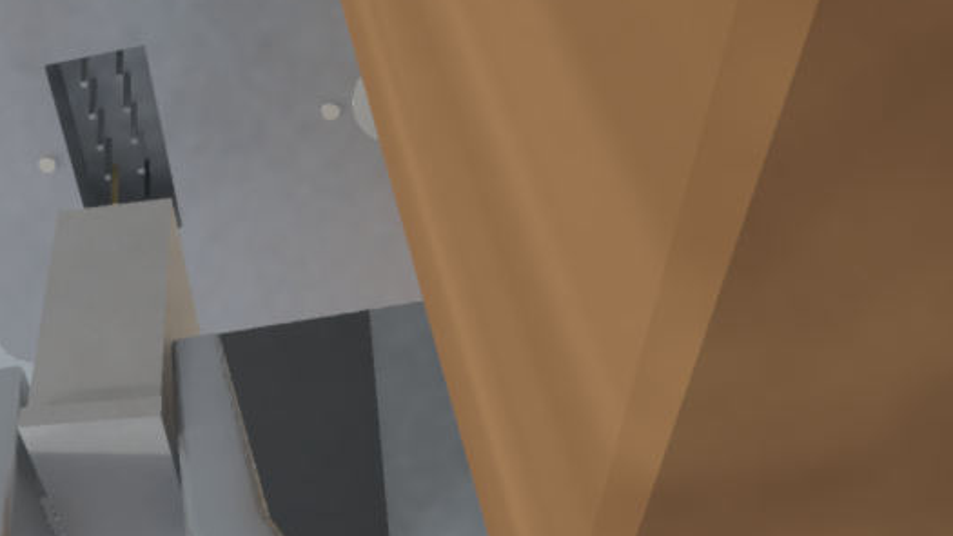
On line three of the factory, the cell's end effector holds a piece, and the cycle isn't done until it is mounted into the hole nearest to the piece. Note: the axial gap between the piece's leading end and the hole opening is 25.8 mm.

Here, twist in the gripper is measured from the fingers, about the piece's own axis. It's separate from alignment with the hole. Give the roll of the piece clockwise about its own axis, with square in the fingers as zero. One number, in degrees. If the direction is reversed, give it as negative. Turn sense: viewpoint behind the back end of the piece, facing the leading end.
0
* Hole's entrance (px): [117, 150]
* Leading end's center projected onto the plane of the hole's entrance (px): [136, 163]
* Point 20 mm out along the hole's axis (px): [115, 247]
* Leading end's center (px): [138, 293]
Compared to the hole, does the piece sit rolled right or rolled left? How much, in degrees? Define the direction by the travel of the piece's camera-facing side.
1° right
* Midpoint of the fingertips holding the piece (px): [117, 425]
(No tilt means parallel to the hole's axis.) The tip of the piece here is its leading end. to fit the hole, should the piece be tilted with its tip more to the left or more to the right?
left
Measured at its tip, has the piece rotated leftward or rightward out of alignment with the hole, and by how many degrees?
Rightward, 4°
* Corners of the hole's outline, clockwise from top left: [44, 65], [144, 45], [182, 227], [93, 243]
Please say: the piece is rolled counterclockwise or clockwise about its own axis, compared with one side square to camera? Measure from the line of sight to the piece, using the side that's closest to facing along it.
Counterclockwise
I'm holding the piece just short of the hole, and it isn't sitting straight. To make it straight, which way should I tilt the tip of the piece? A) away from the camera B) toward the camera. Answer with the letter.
A
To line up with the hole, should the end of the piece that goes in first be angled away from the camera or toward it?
away
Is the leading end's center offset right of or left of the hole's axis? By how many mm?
2.3 mm right
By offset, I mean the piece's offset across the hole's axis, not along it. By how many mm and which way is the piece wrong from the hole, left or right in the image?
2.3 mm right
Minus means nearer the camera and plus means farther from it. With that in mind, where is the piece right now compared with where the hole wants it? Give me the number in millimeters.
+1.7 mm
